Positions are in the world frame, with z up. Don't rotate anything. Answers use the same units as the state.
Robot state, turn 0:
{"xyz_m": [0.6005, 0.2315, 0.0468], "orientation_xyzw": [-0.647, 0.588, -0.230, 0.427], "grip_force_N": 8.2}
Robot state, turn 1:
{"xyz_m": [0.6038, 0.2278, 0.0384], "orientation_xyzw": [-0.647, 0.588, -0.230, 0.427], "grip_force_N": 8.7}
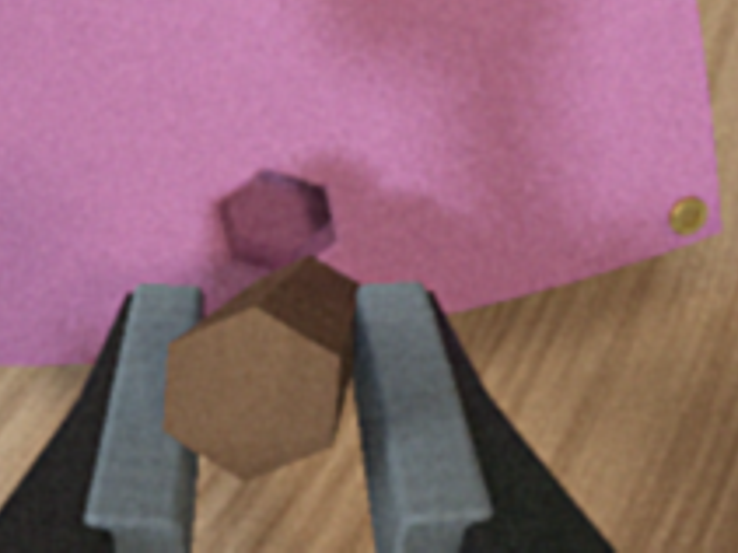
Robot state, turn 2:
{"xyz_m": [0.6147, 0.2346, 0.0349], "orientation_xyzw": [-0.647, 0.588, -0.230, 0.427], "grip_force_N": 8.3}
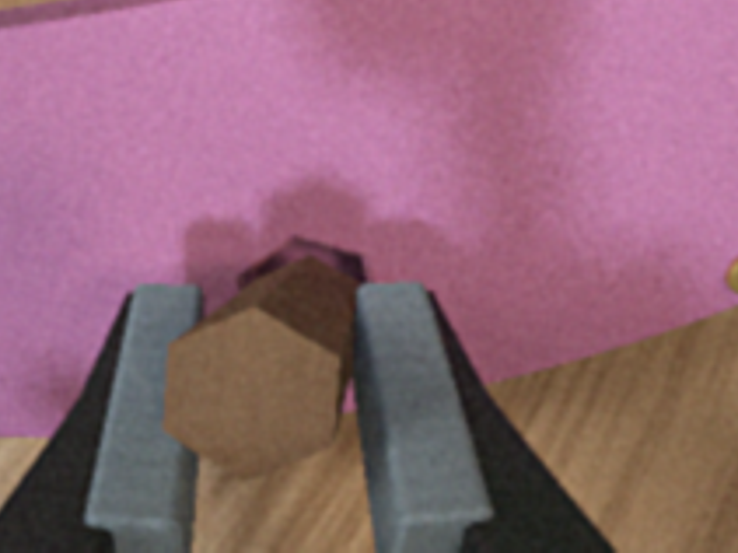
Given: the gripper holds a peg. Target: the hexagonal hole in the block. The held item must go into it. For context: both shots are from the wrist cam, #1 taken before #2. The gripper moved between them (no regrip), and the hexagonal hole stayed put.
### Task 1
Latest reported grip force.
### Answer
8.3 N
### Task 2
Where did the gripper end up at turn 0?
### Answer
[0.6005, 0.2315, 0.0468]
